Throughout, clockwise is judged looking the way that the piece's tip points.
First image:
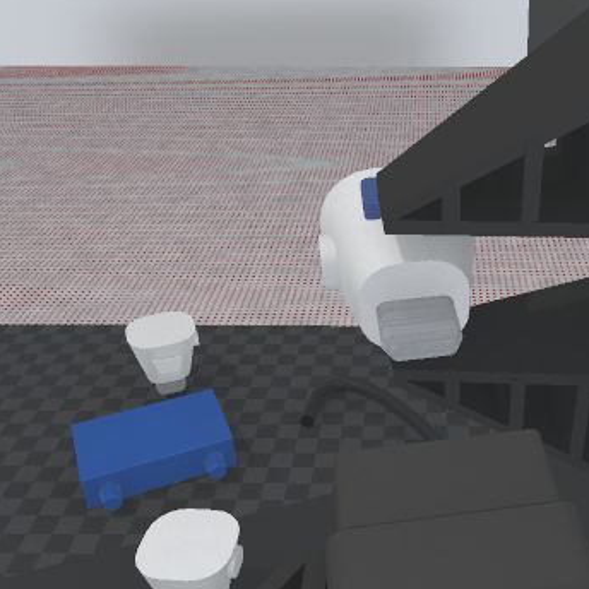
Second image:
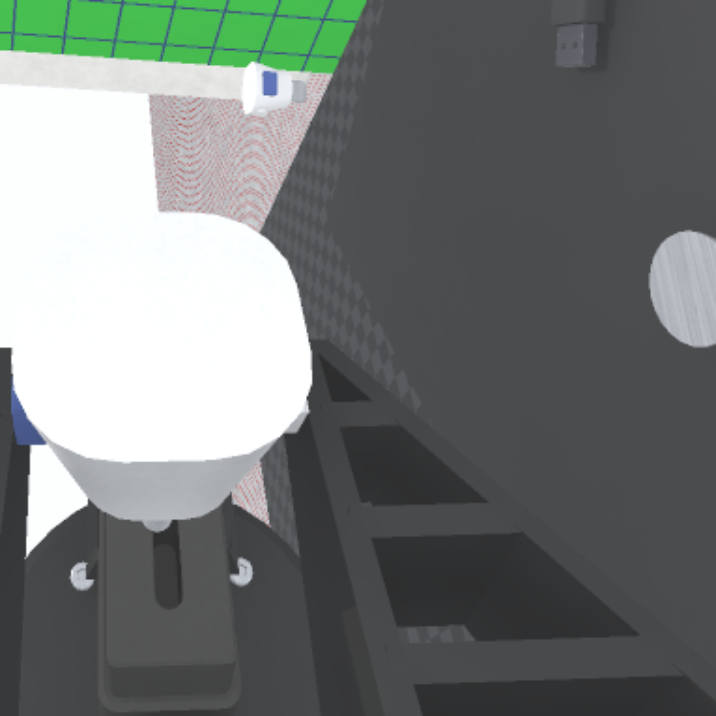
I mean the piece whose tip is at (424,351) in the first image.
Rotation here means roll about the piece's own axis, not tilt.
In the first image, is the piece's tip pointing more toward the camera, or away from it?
toward
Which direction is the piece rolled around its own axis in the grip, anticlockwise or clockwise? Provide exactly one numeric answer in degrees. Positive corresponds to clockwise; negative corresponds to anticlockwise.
0
